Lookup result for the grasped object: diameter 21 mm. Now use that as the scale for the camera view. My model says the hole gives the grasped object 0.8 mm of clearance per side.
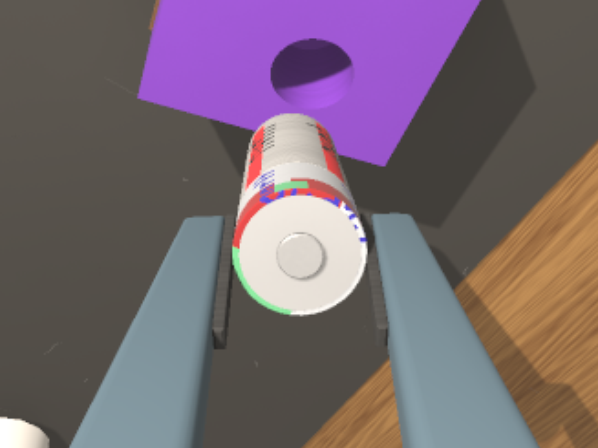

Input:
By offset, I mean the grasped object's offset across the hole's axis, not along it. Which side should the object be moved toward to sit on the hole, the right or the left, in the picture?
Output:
right
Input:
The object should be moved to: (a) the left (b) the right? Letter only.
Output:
b
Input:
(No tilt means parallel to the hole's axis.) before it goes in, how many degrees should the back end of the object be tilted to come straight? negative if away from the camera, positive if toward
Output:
-28°
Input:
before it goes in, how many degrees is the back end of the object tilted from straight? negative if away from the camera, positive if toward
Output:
+28°
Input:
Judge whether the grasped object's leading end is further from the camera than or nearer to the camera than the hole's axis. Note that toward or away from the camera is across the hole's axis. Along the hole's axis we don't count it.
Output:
nearer
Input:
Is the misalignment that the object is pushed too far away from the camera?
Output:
No
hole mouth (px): x=312, y=75
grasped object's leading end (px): x=291, y=156
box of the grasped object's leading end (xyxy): [247, 113, 335, 199]
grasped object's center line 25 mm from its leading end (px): x=294, y=182
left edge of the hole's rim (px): x=270, y=75
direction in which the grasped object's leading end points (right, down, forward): [-0.03, -0.31, 0.95]
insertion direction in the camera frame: [-0.01, -0.72, 0.70]
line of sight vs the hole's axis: 35°
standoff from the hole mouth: 35 mm
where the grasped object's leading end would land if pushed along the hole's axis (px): x=291, y=72
